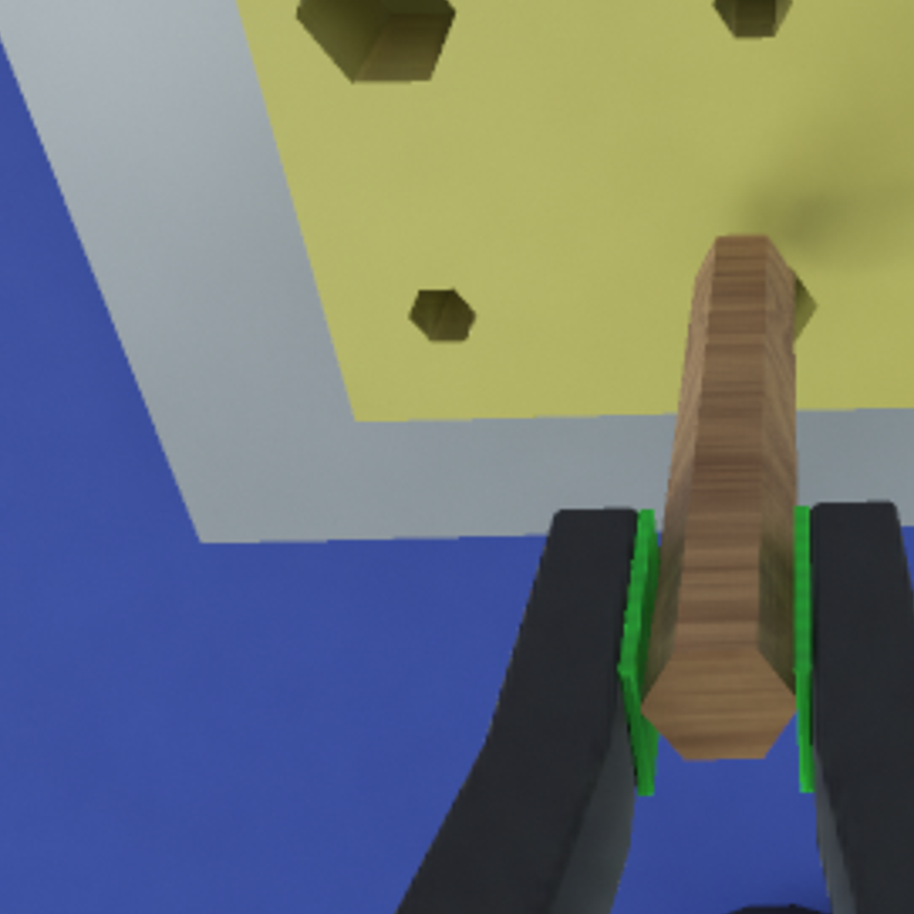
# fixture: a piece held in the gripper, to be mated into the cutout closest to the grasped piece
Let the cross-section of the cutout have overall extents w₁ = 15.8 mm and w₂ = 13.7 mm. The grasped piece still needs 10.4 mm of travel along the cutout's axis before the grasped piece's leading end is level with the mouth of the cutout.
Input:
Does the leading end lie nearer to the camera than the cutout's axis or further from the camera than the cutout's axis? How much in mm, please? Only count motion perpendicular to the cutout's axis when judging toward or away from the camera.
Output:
11.5 mm nearer
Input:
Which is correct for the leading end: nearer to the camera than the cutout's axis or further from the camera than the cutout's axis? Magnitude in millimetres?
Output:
11.5 mm nearer
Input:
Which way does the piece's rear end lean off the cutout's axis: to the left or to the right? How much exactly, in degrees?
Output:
0°
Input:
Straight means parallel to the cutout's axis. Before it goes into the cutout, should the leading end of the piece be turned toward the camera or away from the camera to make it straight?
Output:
toward
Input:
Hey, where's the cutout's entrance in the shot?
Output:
x=768, y=307
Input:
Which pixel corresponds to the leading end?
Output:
x=744, y=275
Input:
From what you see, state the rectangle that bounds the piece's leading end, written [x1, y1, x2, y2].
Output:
[697, 234, 790, 315]
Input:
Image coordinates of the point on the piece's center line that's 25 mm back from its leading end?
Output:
x=740, y=350
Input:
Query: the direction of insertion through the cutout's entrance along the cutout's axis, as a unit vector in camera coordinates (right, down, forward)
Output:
[-0.01, -0.64, 0.77]
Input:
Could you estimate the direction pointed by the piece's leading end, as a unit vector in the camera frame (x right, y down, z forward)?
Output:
[-0.02, -0.54, 0.84]
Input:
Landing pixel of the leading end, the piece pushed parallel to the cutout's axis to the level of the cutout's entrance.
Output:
x=746, y=240
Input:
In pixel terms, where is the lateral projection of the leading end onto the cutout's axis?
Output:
x=767, y=343
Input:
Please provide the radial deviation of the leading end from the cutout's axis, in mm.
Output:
12.1
